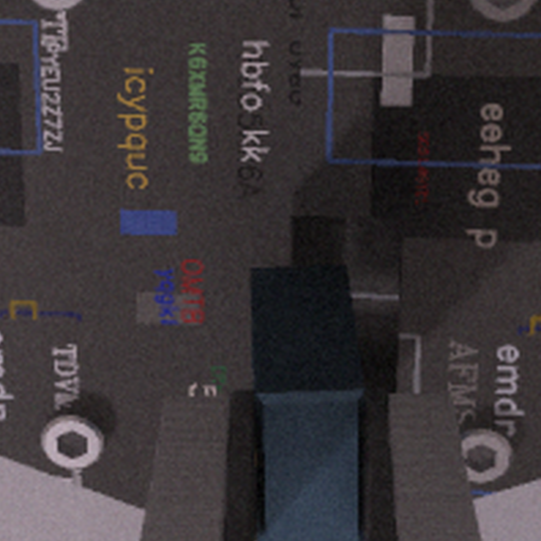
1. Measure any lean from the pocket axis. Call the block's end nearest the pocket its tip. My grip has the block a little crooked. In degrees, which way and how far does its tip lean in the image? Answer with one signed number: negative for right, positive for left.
5°
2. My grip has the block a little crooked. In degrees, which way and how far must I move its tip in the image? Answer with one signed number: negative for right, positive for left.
-5°
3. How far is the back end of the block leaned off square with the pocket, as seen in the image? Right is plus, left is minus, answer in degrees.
5°
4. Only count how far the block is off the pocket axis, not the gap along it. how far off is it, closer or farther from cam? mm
farther, 2 mm
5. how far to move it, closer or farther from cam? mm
closer, 2 mm
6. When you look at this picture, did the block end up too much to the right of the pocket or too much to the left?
left
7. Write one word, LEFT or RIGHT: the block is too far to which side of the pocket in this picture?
LEFT
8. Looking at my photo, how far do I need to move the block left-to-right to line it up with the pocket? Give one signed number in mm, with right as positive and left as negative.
+4 mm
